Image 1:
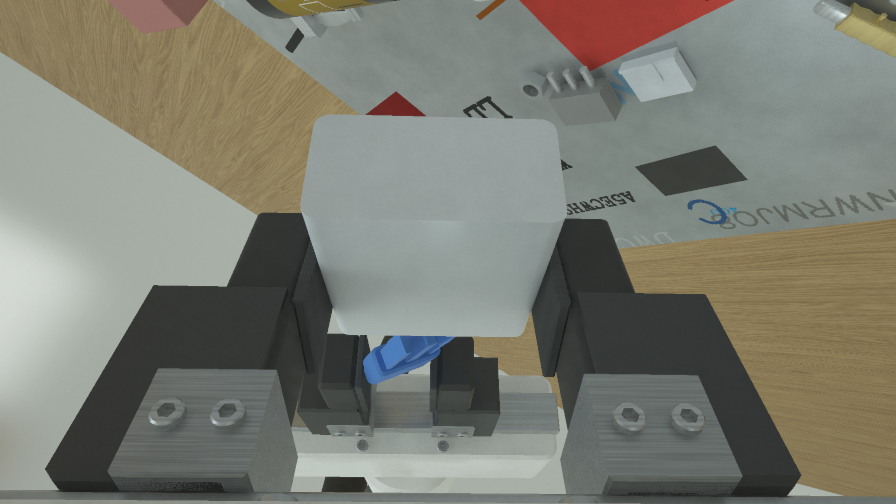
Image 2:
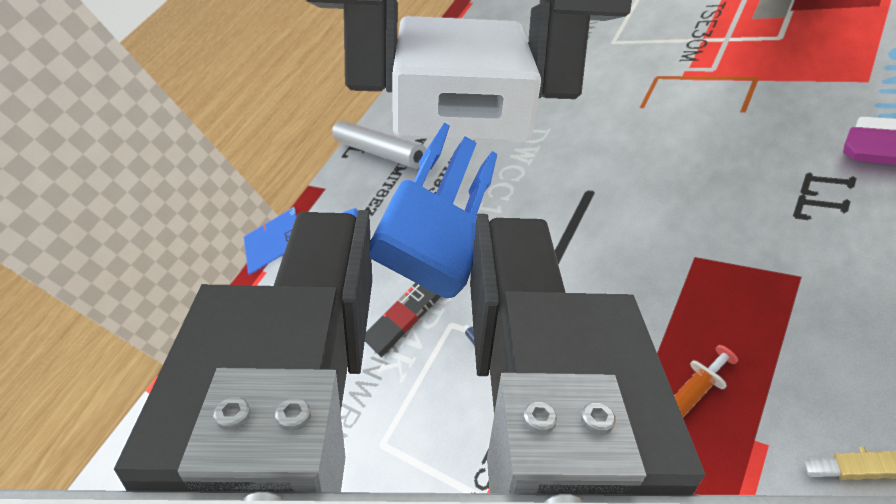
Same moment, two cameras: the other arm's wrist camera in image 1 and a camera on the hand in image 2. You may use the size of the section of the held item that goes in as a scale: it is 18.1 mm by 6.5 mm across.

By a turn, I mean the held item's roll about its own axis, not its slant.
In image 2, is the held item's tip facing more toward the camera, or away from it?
away
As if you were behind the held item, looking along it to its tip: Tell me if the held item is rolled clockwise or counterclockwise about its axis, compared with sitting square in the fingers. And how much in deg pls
23 degrees clockwise
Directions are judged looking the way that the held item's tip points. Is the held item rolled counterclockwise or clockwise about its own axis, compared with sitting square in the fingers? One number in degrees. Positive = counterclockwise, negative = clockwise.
-23
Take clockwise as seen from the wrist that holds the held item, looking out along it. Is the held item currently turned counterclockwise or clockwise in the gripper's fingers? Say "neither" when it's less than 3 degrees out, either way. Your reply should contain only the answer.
clockwise
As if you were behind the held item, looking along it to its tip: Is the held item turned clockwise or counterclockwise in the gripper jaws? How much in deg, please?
23 degrees clockwise
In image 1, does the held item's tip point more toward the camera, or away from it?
toward
